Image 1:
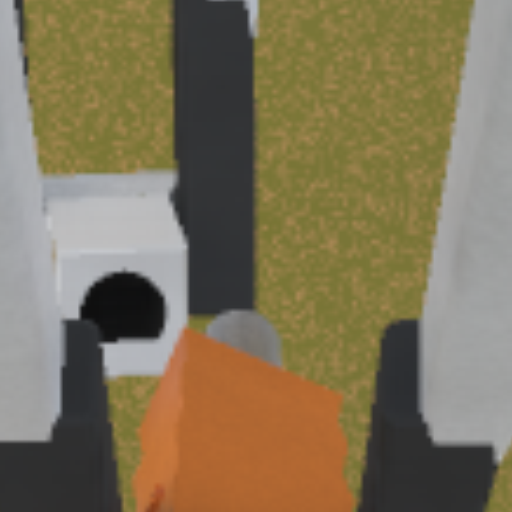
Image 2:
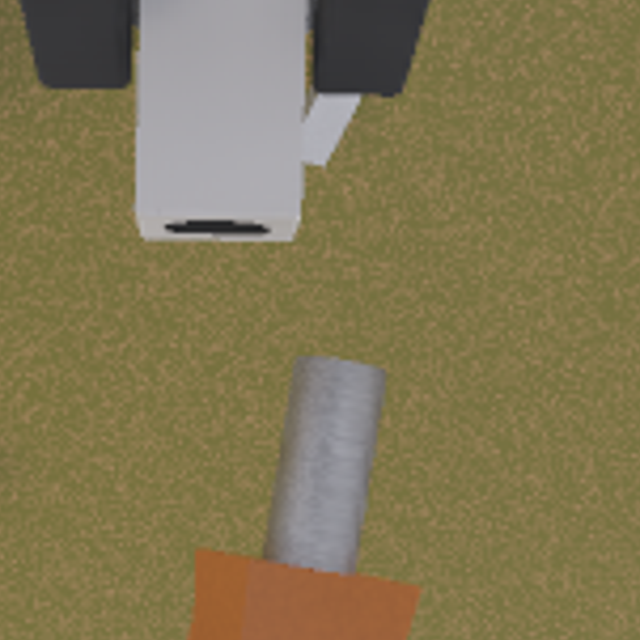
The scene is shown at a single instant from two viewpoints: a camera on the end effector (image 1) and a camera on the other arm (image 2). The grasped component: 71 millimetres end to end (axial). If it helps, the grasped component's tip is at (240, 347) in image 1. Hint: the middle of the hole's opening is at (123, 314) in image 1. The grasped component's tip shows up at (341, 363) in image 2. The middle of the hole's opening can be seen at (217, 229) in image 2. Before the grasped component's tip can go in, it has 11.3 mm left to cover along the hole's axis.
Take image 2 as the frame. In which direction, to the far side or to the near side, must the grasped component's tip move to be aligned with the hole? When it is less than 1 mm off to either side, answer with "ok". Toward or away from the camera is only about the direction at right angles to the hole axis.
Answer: ok
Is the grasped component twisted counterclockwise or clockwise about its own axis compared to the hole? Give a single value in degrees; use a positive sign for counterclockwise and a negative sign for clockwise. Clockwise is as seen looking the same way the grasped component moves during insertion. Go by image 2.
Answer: -24
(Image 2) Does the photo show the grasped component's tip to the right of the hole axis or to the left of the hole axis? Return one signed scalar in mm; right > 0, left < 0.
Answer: +10.9
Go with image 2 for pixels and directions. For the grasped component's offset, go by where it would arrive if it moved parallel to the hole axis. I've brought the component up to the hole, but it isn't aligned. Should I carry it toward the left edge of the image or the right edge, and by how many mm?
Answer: The left edge, 10.9 mm
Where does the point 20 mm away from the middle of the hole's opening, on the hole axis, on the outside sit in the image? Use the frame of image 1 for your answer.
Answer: (141, 383)
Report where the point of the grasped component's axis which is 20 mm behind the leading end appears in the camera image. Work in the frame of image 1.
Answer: (239, 423)
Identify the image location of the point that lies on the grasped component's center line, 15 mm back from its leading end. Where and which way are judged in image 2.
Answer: (312, 536)
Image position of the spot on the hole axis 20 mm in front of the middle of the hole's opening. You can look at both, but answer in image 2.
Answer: (211, 461)
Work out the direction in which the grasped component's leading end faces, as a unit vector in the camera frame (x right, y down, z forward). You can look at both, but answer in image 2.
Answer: [0.17, -0.99, 0.05]
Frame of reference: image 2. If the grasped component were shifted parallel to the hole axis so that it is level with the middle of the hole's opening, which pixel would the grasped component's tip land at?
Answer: (344, 232)
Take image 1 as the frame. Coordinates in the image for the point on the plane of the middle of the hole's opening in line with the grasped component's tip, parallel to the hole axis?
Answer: (225, 310)
